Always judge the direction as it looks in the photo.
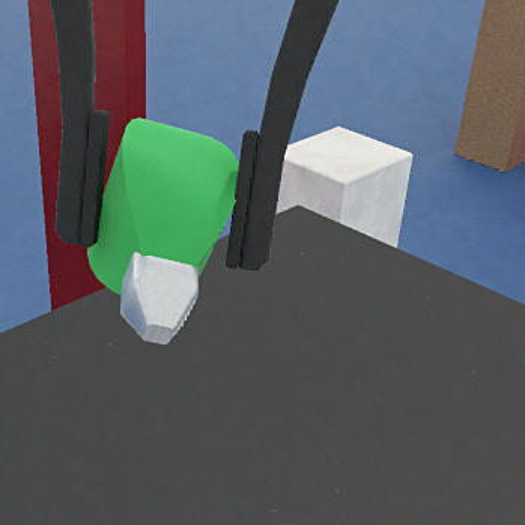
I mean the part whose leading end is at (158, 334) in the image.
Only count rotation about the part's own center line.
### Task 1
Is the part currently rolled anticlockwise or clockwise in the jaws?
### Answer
clockwise

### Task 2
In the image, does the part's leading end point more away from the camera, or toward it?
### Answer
toward
